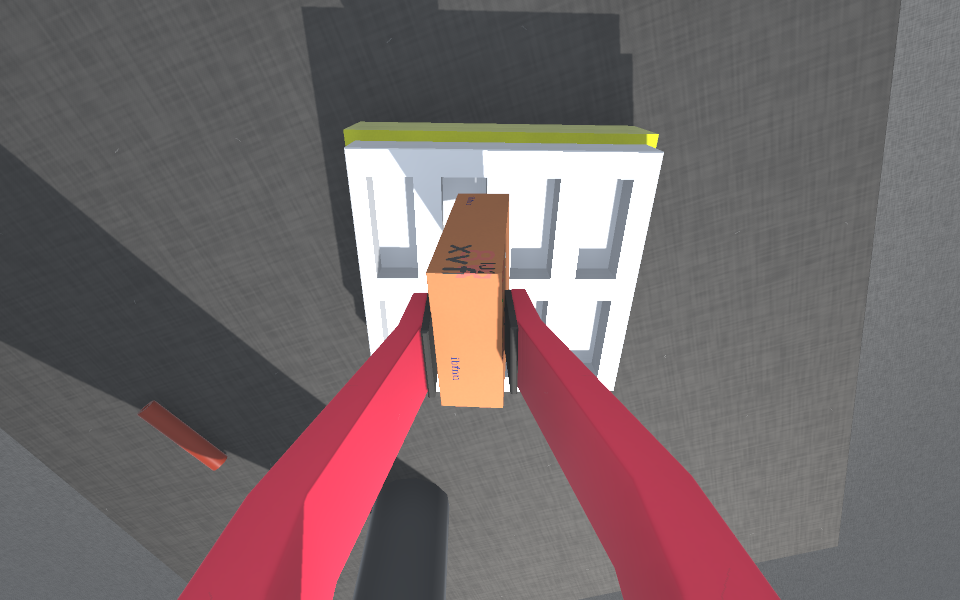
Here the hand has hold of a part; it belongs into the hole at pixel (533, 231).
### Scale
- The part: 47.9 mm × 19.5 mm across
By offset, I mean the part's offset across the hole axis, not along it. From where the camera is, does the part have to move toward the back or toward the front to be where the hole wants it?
back

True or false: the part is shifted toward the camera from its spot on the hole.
True

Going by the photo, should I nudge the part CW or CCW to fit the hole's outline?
Nudge it 3° CW.

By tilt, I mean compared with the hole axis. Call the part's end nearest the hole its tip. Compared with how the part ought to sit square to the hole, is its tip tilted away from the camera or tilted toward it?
Toward it

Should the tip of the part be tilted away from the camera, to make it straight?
Yes

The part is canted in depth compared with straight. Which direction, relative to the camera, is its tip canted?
Toward the camera

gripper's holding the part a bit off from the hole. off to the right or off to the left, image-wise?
to the left

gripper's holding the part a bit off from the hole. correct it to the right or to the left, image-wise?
to the right

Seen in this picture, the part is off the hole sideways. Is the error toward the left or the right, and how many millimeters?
Toward the left, 22 mm

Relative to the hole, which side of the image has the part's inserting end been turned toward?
Right

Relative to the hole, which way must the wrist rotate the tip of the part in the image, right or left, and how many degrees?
Left, 7 degrees
